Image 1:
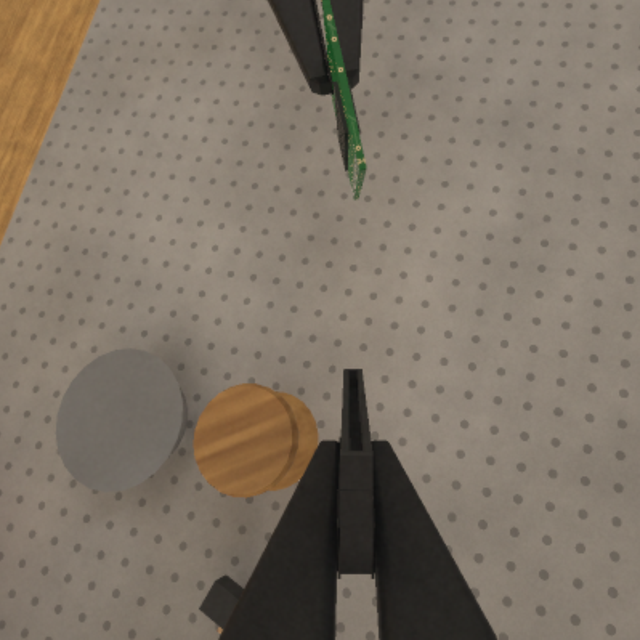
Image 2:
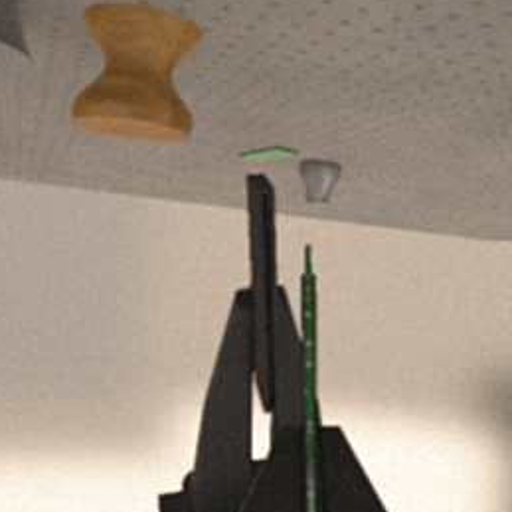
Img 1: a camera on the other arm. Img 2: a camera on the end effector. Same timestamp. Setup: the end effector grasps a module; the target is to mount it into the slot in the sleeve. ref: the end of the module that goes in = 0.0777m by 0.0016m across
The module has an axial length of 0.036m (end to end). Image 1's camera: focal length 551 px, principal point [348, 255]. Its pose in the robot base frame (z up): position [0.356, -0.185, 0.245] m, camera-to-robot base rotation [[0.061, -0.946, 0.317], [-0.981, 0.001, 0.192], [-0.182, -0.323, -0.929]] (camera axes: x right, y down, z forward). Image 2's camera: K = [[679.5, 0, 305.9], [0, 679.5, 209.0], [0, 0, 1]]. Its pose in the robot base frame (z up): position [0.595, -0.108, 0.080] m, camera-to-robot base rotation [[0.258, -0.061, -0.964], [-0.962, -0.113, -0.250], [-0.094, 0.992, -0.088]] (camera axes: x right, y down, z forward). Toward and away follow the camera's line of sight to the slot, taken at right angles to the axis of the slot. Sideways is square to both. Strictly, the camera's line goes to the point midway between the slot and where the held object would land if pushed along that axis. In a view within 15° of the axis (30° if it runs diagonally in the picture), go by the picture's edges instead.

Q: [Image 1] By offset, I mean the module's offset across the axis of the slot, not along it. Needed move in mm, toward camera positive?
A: 2 mm
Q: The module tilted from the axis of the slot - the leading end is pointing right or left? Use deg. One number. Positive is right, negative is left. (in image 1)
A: 12.5
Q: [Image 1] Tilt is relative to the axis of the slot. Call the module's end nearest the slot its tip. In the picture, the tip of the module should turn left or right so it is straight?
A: left
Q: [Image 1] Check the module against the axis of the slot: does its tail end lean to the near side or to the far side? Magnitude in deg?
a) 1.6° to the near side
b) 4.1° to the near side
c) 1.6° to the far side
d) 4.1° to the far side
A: a
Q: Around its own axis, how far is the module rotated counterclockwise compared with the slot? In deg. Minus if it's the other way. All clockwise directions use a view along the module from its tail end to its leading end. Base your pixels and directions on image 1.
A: 0.0
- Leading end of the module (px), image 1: [359, 188]
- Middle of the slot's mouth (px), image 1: [354, 399]
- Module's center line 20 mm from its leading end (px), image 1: [343, 117]
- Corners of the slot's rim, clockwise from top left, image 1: [349, 369], [356, 369], [362, 448], [350, 448]
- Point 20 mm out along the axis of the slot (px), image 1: [354, 325]
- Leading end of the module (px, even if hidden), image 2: [310, 384]
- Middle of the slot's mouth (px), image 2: [269, 306]
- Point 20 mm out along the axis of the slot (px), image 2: [279, 331]
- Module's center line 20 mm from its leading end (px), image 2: [310, 430]
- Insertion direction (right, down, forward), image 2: [-0.21, -0.26, 0.94]
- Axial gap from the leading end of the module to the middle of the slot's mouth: 0.057 m
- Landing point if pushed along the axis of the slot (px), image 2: [273, 299]
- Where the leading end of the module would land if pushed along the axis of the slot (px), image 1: [359, 396]
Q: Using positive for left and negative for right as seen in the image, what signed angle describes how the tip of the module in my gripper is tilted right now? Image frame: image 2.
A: -12.3°
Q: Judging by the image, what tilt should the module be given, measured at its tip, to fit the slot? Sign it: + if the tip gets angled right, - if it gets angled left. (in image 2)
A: -12.3°
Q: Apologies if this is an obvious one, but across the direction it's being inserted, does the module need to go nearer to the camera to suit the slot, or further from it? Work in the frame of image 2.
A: further
